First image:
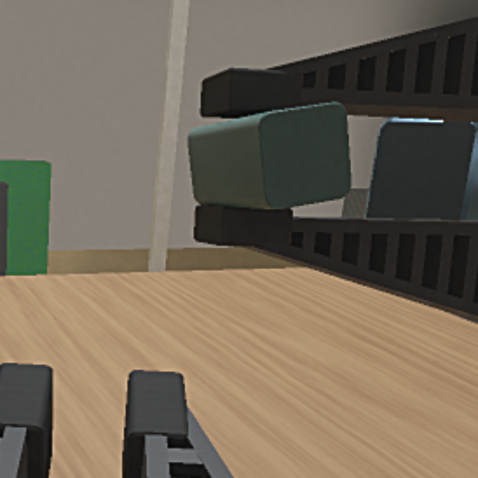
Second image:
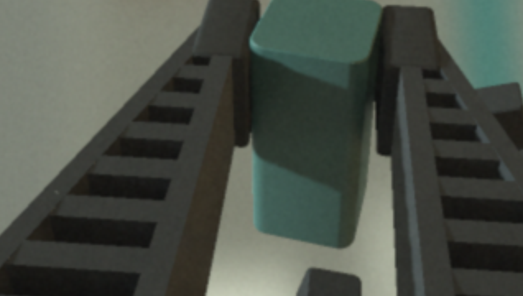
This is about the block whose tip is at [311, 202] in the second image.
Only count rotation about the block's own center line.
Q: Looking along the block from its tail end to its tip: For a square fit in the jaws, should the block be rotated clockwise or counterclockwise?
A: counterclockwise
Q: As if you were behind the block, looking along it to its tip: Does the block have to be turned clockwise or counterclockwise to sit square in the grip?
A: counterclockwise
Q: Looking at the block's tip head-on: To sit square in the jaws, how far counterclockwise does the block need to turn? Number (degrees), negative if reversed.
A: -10
